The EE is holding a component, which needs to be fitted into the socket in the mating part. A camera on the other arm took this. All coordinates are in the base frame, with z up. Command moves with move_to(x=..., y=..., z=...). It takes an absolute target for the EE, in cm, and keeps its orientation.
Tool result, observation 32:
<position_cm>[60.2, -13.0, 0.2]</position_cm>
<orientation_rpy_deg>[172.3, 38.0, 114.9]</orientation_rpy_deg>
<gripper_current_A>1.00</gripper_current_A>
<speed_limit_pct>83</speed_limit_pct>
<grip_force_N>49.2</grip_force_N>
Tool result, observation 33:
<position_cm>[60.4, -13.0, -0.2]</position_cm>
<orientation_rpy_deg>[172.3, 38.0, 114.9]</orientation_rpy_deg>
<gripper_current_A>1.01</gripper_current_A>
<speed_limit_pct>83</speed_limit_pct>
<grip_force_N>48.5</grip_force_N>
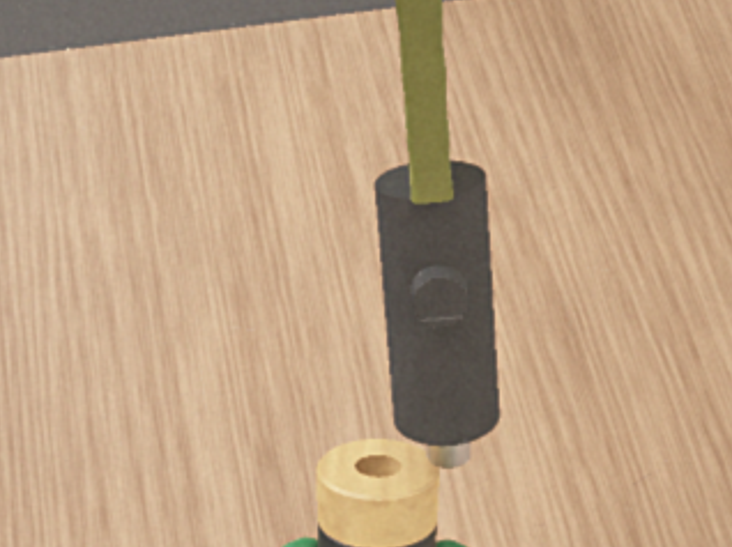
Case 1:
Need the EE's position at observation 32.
[60.2, -13.0, 0.2]
